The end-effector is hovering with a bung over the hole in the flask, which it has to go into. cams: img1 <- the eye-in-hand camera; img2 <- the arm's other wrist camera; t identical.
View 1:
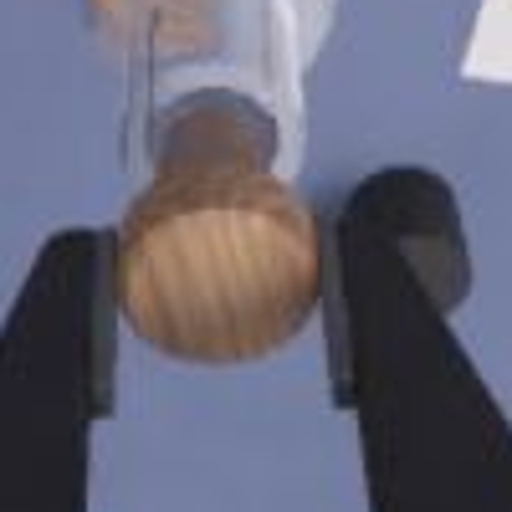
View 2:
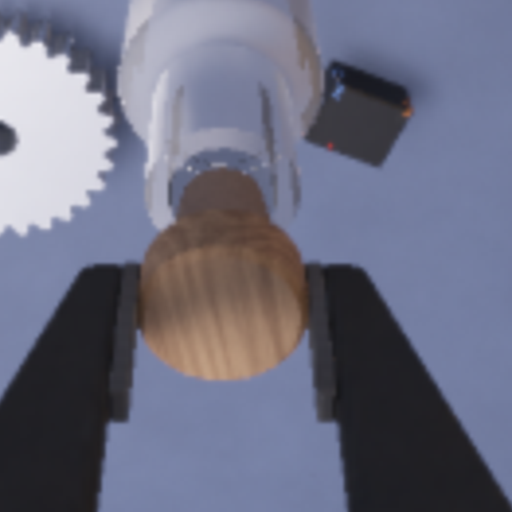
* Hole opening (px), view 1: (212, 143)
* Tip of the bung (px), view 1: (212, 148)
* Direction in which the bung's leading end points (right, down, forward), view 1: [0.01, -0.63, 0.78]
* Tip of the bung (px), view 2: (222, 202)
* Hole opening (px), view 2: (222, 195)
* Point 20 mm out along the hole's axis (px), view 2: (223, 283)
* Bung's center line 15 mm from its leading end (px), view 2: (222, 267)
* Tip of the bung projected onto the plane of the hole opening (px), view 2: (222, 197)
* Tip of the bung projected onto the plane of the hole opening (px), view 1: (212, 141)
